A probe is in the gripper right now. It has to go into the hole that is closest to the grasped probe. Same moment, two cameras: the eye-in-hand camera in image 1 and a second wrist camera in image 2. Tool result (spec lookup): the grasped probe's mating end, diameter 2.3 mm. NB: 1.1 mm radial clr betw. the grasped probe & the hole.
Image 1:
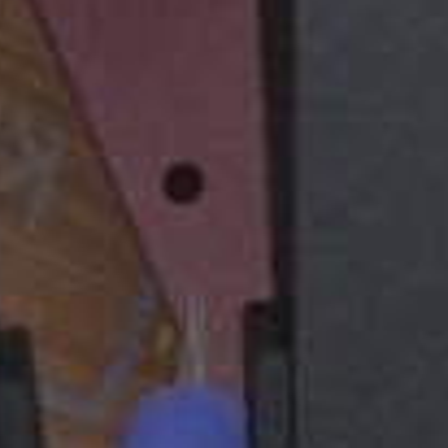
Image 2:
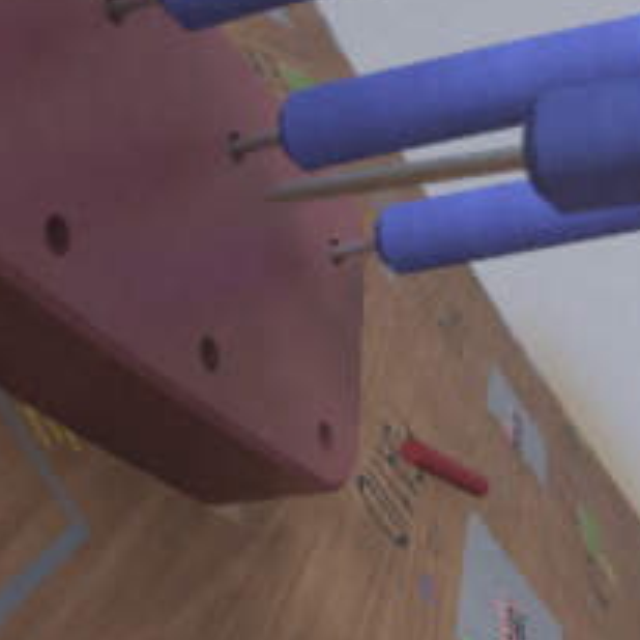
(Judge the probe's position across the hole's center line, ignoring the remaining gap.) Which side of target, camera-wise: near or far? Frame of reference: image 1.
Far.
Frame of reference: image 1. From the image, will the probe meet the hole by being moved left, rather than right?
No
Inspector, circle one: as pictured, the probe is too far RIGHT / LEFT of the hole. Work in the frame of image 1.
Left
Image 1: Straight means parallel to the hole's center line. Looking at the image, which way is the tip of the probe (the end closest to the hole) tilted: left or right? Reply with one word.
right
